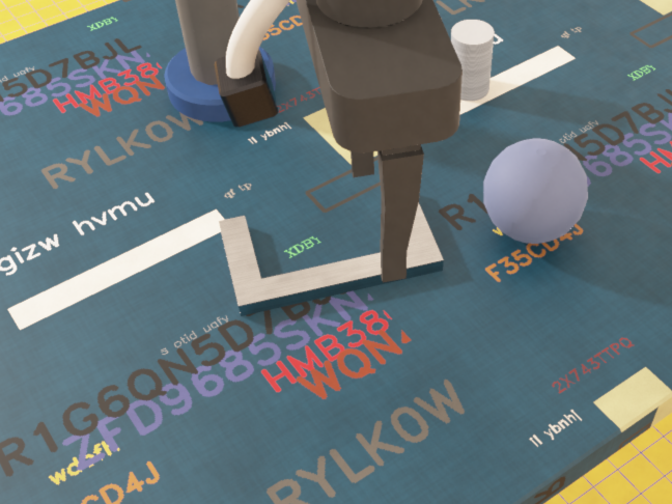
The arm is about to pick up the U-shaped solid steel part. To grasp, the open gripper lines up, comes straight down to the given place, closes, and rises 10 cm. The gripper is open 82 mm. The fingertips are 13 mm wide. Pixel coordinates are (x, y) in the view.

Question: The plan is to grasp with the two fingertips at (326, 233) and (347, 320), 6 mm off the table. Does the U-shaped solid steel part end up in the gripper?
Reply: Yes
